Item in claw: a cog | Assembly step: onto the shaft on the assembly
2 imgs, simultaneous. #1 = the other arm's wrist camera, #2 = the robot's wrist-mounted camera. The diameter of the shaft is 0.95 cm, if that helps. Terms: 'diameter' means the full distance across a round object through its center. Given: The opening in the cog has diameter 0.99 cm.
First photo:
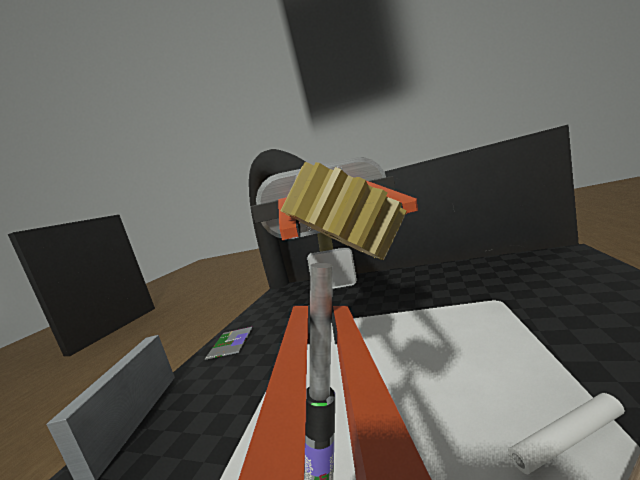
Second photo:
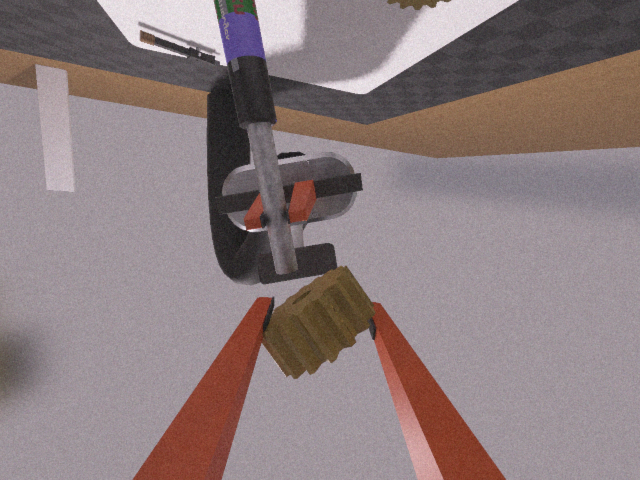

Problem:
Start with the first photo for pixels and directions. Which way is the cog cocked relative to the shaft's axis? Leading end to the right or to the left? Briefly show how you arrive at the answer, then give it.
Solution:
Leading end at (331, 235)
20 mm back along its center line: (352, 193)
If it were straight, that would be at (332, 187)
The difference has a component of 20.0 px to the right
At about 2.4 px/mm, that's 20.0 / 2.4 = 8.3 mm
Its rear end leans asin(8.3 / 20) = 25° that way, so its leading end points to the left
=> Left
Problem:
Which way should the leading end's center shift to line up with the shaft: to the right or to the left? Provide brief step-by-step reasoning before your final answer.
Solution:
Leading end at (331, 235), shaft at (321, 265)
Gap along the axis ≈ 12.5 mm
Pushed straight on, it lands at (330, 264)
Its miss has a component of 9.2 px to the right
Scale that way ≈ 2.35 px/mm
Offset = 9.2 / 2.35 = 3.9 mm
=> Left
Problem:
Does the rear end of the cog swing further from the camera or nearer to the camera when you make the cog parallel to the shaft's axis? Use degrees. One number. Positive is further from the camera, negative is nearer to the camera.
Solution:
-10
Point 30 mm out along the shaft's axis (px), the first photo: (322, 193)
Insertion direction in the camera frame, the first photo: [-0.01, 0.99, 0.15]
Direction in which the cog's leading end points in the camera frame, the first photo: [-0.43, 0.90, -0.01]
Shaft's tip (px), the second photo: (287, 270)
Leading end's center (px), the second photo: (301, 297)
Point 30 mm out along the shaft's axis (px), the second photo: (299, 334)
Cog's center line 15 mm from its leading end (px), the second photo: (321, 325)
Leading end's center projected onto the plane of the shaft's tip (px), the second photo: (296, 269)
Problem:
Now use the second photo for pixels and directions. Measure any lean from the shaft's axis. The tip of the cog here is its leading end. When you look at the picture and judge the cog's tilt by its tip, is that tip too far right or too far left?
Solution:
The tip is too far left.
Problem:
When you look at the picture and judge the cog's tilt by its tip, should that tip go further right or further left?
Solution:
The tip should go further right.
